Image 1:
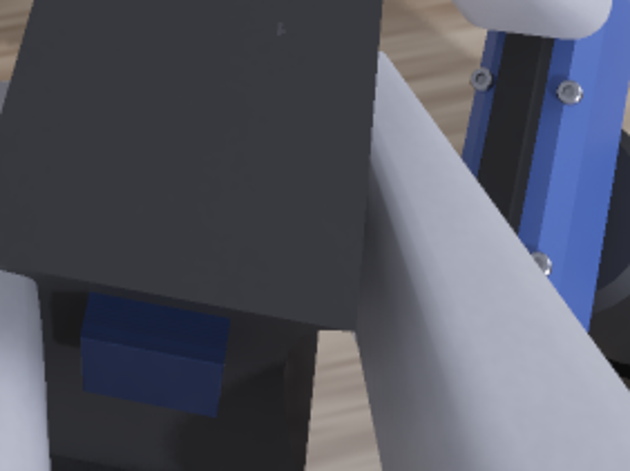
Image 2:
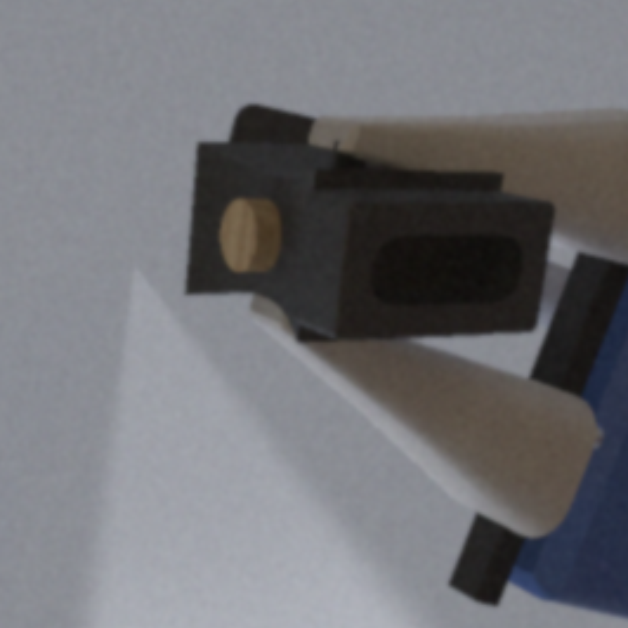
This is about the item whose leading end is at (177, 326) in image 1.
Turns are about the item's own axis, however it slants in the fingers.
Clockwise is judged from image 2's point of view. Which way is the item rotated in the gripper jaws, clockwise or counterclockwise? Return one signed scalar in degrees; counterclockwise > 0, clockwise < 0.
16.6

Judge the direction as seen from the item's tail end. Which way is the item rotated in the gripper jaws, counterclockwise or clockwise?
Clockwise

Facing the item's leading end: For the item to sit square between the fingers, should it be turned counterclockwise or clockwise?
Clockwise
